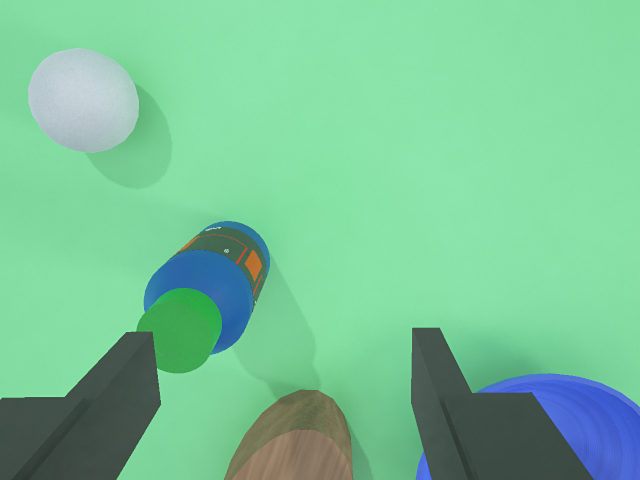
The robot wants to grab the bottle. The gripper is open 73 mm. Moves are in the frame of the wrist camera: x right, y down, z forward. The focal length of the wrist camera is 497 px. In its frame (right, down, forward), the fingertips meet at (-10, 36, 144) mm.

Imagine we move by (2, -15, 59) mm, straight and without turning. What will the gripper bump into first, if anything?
The bottle

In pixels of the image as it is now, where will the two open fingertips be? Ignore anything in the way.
(209, 292) and (387, 289)

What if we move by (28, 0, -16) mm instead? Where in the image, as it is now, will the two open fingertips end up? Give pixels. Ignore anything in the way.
(245, 381) and (530, 378)

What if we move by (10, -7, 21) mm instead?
(209, 329) and (429, 326)

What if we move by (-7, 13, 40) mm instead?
(175, 372) and (372, 369)
